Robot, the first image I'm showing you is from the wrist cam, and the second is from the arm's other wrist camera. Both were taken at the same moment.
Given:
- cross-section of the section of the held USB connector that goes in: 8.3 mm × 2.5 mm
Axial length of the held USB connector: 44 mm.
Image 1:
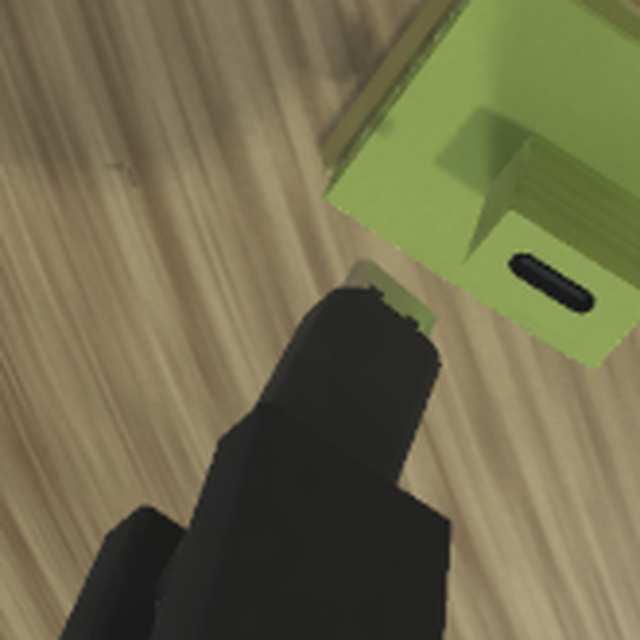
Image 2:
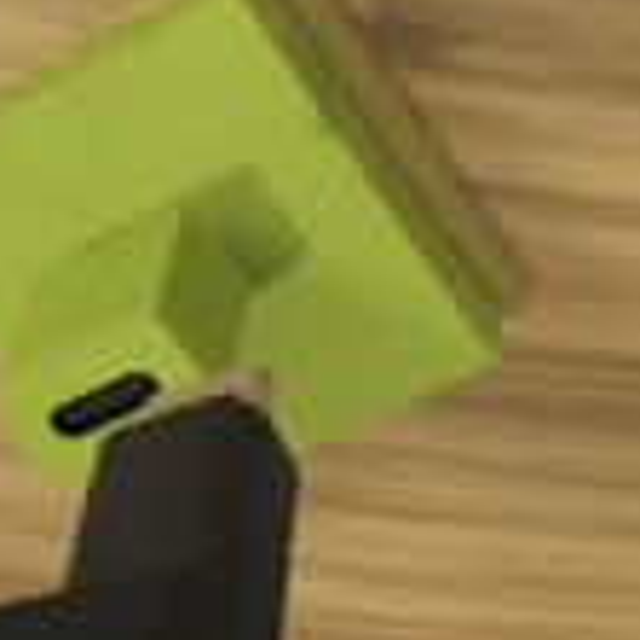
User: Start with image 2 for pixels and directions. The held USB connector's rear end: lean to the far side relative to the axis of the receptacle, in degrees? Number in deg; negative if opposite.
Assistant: -1.0
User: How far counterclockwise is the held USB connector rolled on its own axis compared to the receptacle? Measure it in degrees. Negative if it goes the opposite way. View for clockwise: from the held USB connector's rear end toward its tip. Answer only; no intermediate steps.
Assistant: -7.7
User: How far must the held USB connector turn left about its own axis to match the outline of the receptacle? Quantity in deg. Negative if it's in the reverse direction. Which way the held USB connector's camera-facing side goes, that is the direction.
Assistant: 7.7
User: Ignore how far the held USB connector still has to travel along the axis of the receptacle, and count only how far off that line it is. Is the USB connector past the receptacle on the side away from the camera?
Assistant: No
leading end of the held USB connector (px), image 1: (394, 293)
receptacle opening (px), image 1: (552, 283)
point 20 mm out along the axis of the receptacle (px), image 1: (517, 427)
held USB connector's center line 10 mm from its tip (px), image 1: (361, 364)
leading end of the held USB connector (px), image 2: (212, 393)
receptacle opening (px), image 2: (104, 405)
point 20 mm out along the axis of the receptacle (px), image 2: (46, 602)
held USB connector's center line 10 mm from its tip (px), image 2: (193, 494)
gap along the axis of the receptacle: 10.1 mm
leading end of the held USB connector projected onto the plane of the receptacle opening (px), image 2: (232, 302)
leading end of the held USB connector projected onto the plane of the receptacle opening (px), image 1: (420, 229)
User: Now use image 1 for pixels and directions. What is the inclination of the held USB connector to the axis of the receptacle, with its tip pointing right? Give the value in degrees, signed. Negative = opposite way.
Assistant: 1.3
